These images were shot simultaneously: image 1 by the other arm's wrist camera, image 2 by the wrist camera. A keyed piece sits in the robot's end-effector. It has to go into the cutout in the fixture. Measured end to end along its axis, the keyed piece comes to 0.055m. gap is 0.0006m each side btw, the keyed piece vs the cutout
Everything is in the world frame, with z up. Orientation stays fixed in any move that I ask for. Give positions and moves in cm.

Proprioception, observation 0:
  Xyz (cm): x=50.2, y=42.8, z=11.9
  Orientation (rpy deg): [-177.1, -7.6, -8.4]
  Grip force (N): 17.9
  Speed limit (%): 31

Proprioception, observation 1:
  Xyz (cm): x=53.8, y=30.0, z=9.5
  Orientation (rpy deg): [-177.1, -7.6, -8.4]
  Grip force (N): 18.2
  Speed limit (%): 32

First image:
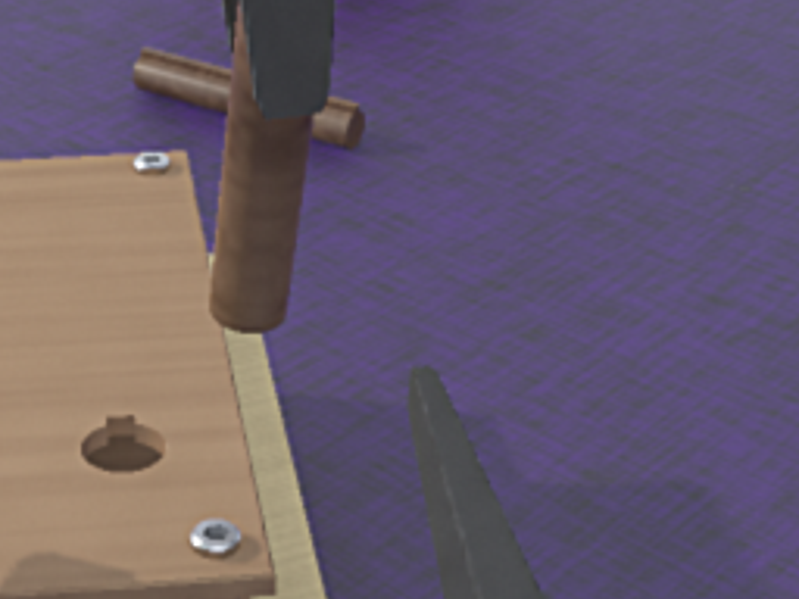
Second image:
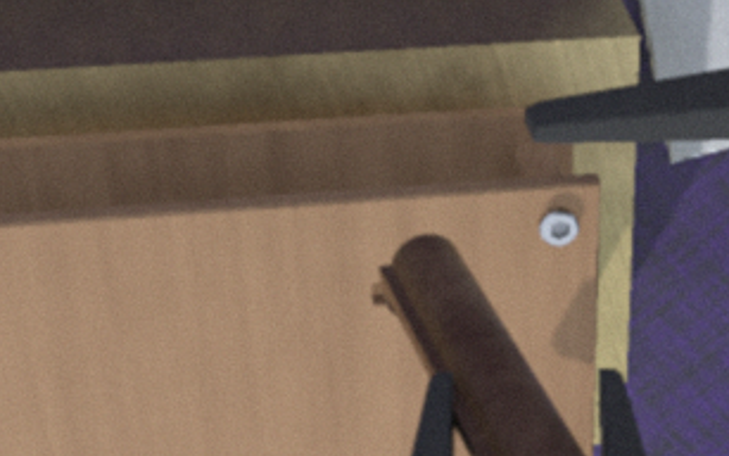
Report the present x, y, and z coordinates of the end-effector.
x=53.8, y=30.0, z=9.5
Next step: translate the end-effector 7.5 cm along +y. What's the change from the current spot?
x=0.0, y=7.5, z=0.0
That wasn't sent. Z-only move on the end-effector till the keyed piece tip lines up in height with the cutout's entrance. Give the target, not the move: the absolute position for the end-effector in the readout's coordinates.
x=53.8, y=30.0, z=7.8
